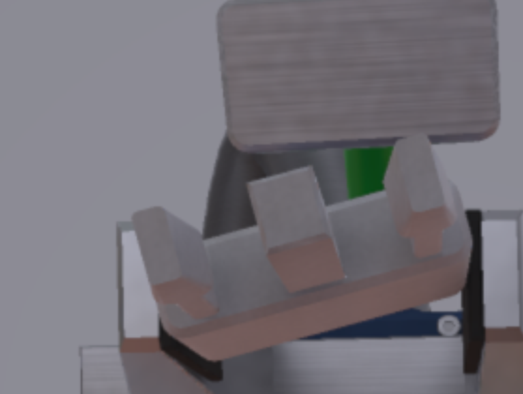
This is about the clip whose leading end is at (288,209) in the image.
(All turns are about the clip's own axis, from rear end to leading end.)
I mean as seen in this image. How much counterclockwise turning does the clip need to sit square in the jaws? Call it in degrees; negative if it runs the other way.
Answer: -14
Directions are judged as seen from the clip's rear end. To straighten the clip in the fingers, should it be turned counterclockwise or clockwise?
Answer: counterclockwise
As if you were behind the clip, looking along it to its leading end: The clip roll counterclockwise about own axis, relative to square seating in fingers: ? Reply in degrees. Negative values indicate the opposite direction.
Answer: -14
